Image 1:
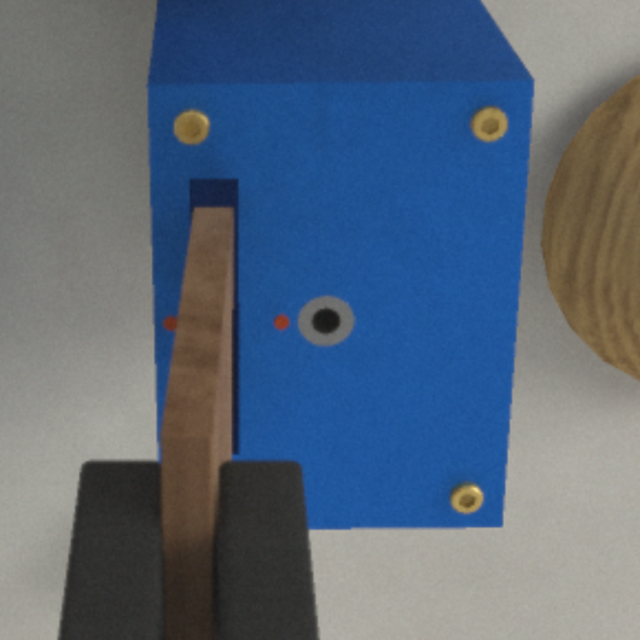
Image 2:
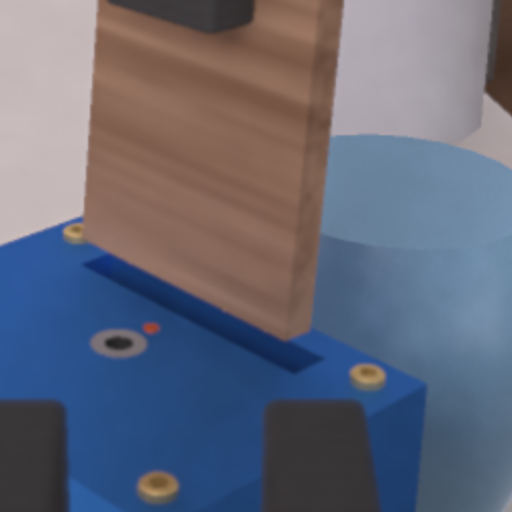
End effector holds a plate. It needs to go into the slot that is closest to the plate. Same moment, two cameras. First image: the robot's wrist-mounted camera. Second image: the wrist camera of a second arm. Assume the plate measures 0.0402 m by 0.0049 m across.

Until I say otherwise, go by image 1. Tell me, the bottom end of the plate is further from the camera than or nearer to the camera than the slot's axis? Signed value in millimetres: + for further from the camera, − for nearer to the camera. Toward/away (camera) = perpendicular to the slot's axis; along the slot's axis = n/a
1.8
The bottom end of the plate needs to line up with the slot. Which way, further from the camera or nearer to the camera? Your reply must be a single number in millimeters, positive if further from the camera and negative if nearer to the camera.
-1.8
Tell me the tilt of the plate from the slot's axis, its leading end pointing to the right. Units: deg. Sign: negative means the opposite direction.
3
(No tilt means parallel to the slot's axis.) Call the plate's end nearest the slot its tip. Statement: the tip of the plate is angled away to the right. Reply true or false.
true
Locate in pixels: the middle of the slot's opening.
[215, 322]
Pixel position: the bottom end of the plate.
[213, 346]
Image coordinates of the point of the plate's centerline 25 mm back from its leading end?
[202, 455]
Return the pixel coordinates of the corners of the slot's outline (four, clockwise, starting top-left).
[189, 178], [238, 178], [239, 455], [194, 455]
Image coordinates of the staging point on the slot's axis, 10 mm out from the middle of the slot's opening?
[215, 360]
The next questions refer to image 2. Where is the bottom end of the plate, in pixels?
[189, 283]
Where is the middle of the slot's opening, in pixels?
[196, 309]
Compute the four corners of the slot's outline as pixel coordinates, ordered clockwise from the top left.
[80, 264], [111, 252], [325, 358], [294, 374]
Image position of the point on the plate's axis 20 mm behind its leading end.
[201, 147]
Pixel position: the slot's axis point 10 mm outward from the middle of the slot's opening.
[200, 243]
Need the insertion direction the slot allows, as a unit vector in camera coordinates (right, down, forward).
[-0.04, 0.96, 0.28]
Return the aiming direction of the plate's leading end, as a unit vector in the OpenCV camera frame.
[-0.08, 0.97, 0.25]
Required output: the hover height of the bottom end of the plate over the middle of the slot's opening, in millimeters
3.2
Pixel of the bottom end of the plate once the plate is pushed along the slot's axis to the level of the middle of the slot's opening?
[189, 303]
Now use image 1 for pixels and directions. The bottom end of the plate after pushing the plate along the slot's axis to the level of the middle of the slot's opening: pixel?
[213, 334]
